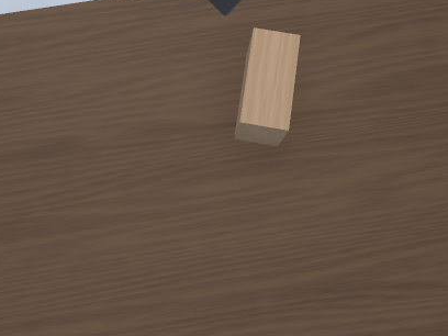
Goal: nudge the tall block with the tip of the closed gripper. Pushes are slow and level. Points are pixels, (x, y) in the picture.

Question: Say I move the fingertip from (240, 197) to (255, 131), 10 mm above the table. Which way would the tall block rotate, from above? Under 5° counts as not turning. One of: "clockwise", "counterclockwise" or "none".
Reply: none
